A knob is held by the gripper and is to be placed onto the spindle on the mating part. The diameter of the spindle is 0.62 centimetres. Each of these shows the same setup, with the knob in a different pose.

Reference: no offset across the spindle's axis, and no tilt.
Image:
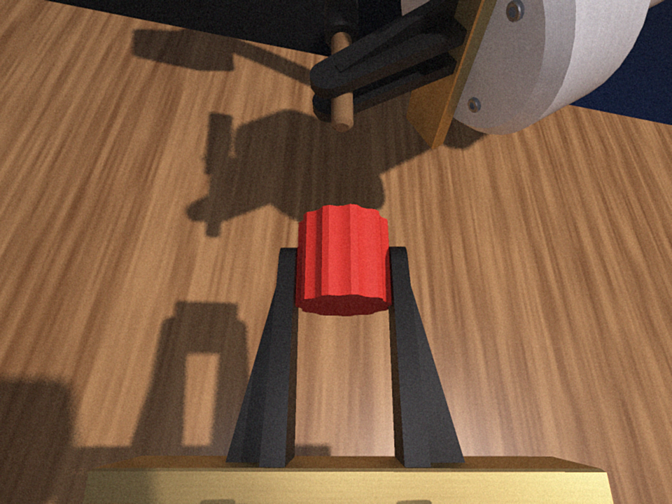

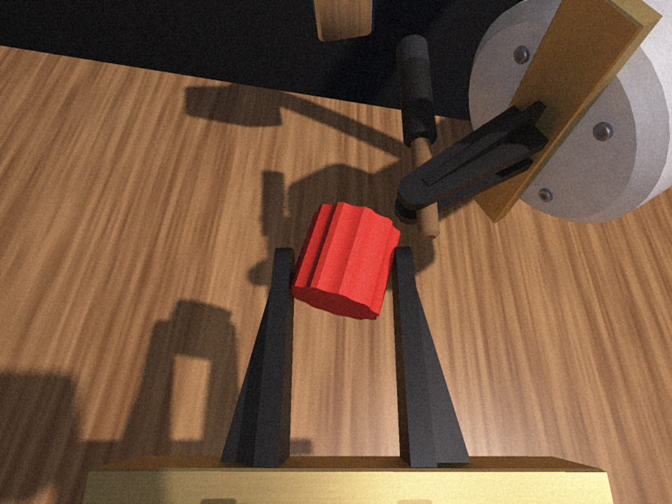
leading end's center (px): (356, 225)
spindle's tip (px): (429, 237)
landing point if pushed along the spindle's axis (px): (356, 213)
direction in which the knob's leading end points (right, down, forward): [0.28, -0.90, 0.34]
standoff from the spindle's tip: 0.003 m

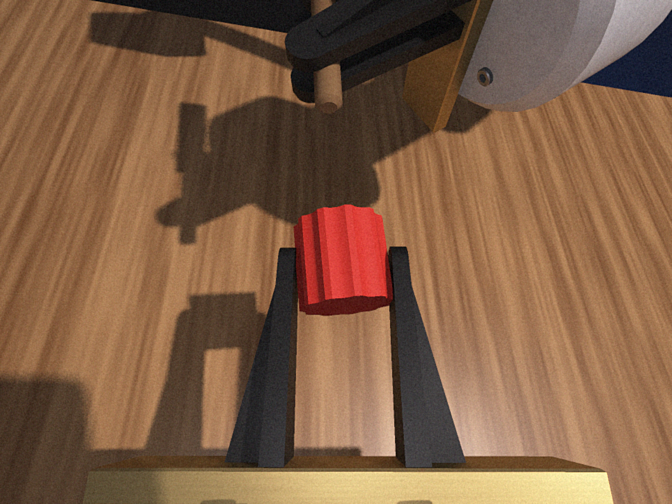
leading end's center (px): (338, 224)
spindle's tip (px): (328, 108)
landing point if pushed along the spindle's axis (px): (334, 156)
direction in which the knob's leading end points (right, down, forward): [-0.10, -0.94, 0.32]
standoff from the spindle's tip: 0.020 m

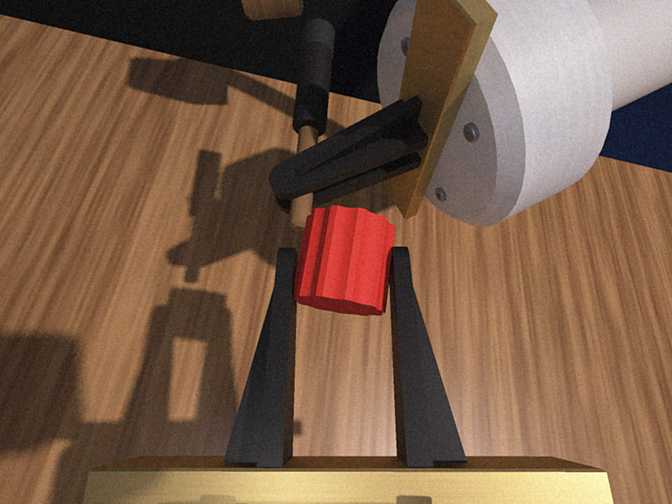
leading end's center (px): (350, 224)
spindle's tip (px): (298, 228)
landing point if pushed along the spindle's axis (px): (351, 212)
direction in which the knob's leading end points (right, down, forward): [0.16, -0.95, 0.28]
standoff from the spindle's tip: 0.003 m

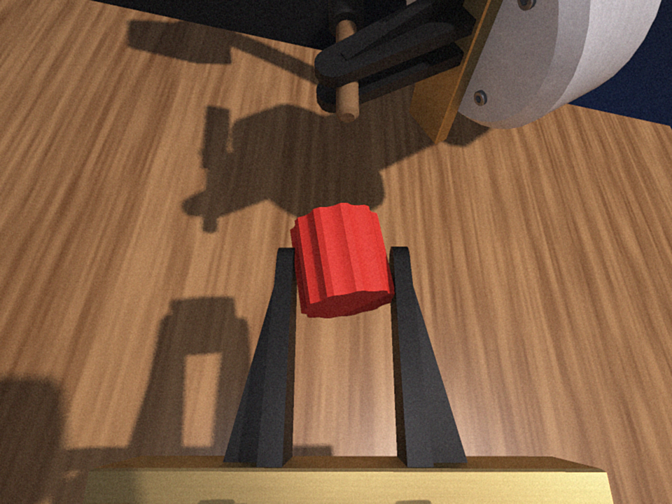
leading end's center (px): (334, 225)
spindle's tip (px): (347, 117)
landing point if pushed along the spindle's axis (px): (334, 127)
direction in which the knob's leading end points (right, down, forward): [-0.16, -0.91, 0.37]
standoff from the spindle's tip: 0.030 m

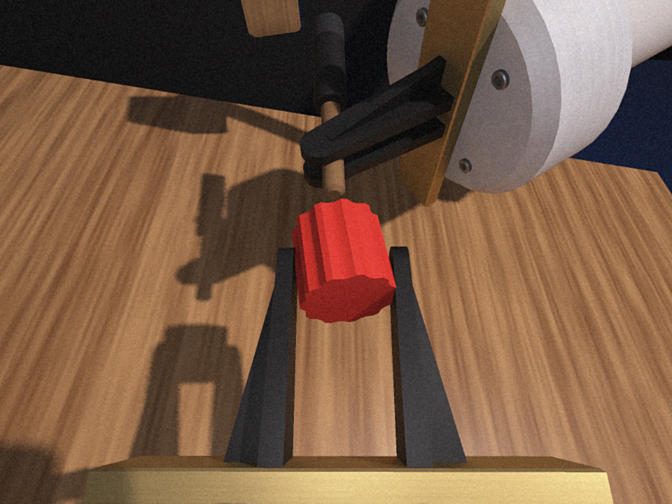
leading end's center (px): (335, 229)
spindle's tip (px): (333, 194)
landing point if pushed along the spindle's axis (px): (334, 190)
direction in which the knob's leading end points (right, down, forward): [-0.15, -0.81, 0.56]
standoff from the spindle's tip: 0.012 m

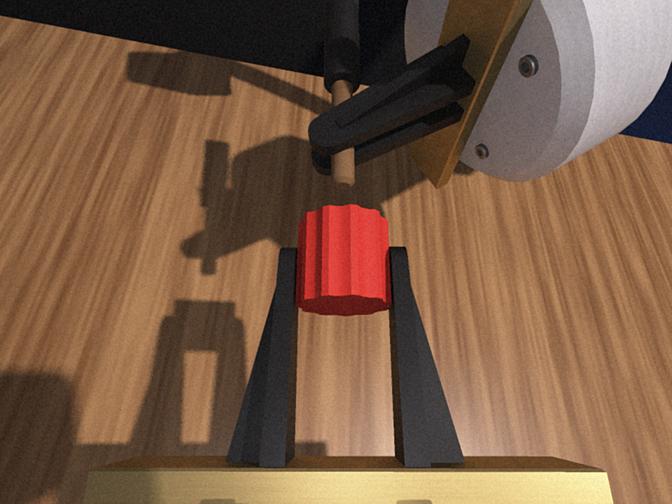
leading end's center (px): (343, 224)
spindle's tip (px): (342, 186)
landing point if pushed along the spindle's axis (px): (342, 186)
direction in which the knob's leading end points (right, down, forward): [0.00, -0.94, 0.35]
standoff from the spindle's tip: 0.011 m

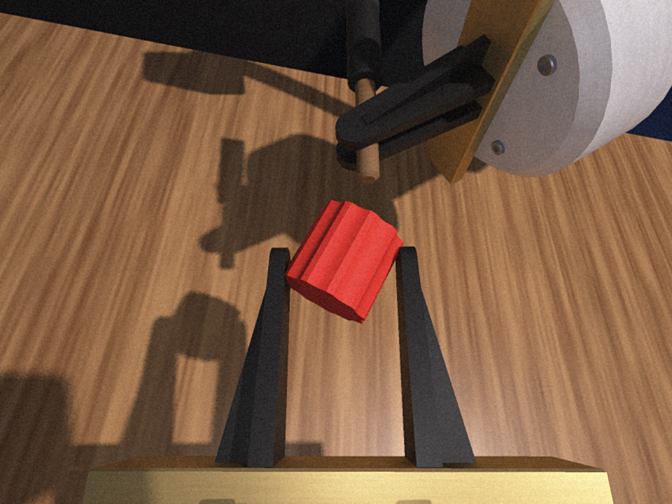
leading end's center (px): (362, 227)
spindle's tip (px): (368, 179)
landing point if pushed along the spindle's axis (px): (360, 172)
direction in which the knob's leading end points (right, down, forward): [0.47, -0.83, 0.29]
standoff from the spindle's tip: 0.016 m
